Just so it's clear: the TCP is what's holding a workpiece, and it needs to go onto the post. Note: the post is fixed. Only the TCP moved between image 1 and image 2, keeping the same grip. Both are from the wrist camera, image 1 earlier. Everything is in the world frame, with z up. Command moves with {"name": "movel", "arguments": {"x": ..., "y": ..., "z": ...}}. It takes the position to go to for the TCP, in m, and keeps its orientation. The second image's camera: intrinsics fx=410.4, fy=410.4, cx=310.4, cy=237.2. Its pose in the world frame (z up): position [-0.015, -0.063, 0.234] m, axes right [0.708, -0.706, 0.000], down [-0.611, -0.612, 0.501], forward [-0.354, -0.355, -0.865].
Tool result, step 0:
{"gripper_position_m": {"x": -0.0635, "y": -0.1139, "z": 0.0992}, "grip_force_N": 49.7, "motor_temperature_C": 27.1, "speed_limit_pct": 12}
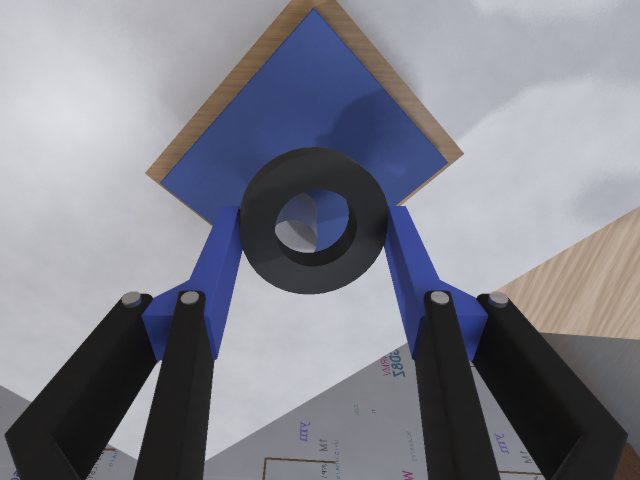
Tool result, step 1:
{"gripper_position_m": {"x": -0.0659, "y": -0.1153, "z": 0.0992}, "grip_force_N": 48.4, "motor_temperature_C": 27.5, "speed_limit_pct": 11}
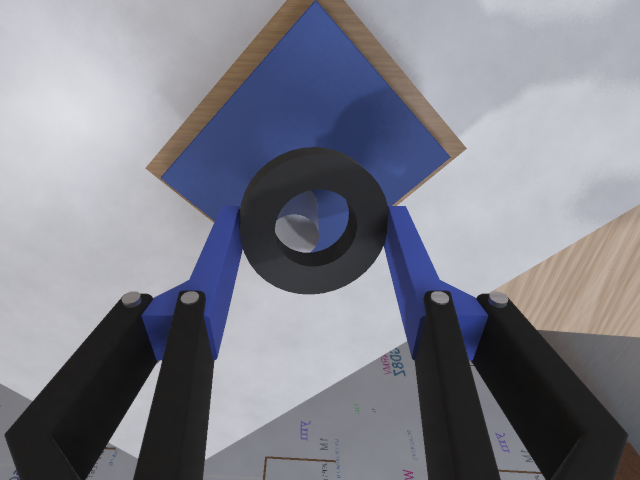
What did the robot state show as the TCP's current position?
{"x": -0.0659, "y": -0.1153, "z": 0.0992}
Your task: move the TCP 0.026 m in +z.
{"name": "movel", "arguments": {"x": -0.0659, "y": -0.1153, "z": 0.1252}}
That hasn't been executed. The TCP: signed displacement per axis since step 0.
{"x": -0.0024, "y": -0.0014, "z": 0.0000}
